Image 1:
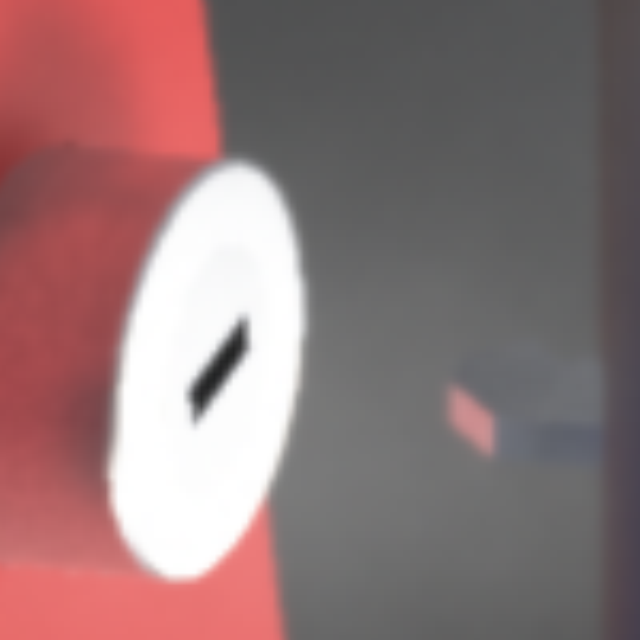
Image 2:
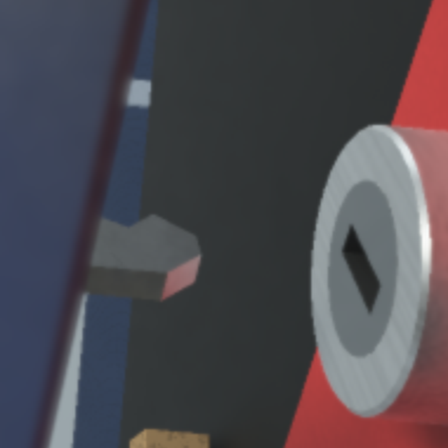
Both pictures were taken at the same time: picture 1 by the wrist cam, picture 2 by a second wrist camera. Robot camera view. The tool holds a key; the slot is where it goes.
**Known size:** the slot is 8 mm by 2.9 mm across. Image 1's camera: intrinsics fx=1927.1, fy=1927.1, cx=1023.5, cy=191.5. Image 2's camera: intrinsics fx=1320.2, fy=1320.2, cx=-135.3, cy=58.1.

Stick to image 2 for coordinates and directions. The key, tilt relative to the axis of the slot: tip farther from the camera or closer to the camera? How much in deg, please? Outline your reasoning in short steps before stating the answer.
Tip at (195, 258)
10 mm back along its center line: (67, 247)
If it were straight, that would be at (67, 246)
The difference has a component of 0.2 px farther from the camera
At about 2.19 px/mm, that's 0.2 / 2.19 = 0.1 mm
Its tail end leans asin(0.1 / 10) = 1° that way, so its tip points closer to the camera
So: closer, 1°
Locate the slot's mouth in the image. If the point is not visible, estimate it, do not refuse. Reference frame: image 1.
(219, 368)
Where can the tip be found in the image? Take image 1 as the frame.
(457, 389)
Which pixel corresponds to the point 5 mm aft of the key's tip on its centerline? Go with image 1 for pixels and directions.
(550, 398)
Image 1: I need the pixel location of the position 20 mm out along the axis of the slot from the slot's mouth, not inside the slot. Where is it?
(589, 406)
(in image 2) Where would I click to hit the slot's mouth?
(361, 267)
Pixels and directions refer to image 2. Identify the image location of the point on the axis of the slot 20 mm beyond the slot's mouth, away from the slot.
(106, 242)
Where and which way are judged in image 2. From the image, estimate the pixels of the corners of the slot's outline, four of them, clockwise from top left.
(351, 222), (381, 285), (370, 315), (342, 251)
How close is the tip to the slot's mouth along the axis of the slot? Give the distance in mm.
13.0 mm
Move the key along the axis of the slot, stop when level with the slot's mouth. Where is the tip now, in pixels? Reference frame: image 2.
(360, 275)
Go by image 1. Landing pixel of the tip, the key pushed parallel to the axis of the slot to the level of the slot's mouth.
(215, 365)
